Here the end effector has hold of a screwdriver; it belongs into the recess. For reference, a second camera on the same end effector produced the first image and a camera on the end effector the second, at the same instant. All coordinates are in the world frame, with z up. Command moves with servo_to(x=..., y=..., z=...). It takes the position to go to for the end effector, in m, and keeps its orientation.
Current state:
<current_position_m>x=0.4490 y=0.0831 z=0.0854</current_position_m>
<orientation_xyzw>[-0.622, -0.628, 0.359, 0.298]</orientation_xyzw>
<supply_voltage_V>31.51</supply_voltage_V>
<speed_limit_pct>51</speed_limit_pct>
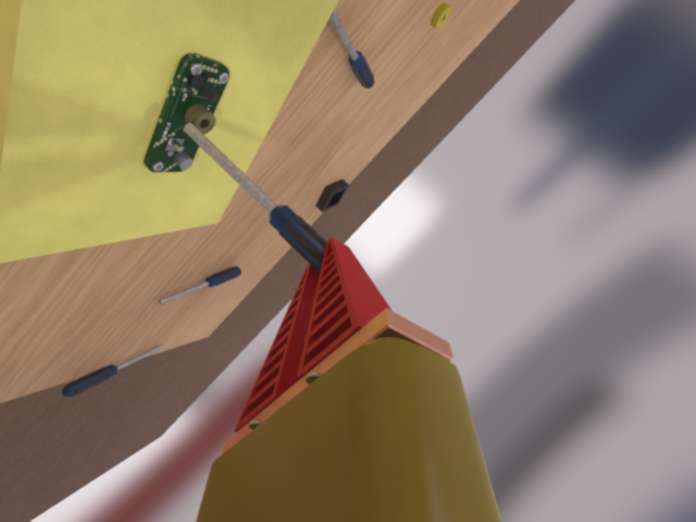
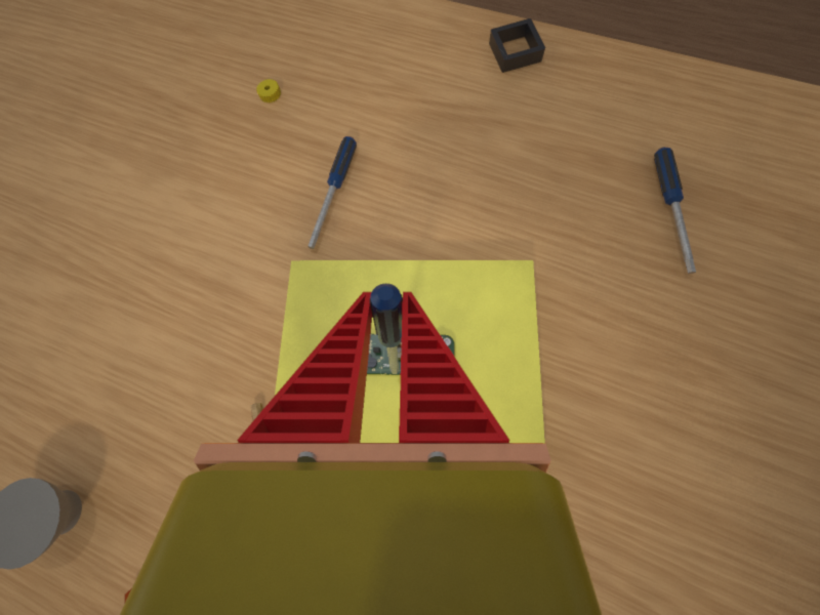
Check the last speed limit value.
51%

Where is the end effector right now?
x=0.4490 y=0.0831 z=0.0854

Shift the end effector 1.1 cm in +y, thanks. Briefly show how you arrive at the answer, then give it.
Now at x=0.4490 y=0.0831 z=0.0854
Move by x=0.0000 y=0.0110 z=0.0000
x: 0.4490 + 0.0000 = 0.4490
y: 0.0831 + 0.0110 = 0.0941
z: 0.0854 + 0.0000 = 0.0854
Answer: servo_to(x=0.4490, y=0.0941, z=0.0854)
